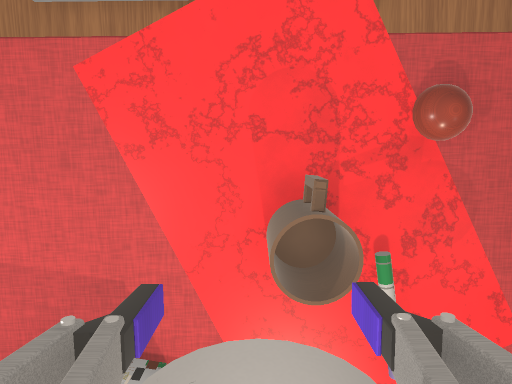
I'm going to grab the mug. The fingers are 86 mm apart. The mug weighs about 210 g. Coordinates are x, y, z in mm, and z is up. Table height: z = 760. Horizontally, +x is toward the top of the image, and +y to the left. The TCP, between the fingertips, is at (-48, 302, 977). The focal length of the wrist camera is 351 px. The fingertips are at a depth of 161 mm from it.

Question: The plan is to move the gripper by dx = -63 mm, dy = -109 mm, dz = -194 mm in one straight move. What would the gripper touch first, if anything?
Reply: The mug

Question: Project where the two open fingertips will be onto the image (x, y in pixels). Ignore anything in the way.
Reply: (321, 278) and (404, 277)

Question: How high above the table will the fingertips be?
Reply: 22 mm

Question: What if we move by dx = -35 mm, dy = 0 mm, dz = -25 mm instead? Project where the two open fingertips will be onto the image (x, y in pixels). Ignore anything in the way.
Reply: (177, 342) and (337, 341)

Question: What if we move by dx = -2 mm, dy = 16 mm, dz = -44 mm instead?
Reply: (156, 271) and (304, 270)

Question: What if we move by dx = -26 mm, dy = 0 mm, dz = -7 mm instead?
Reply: (168, 344) and (346, 343)
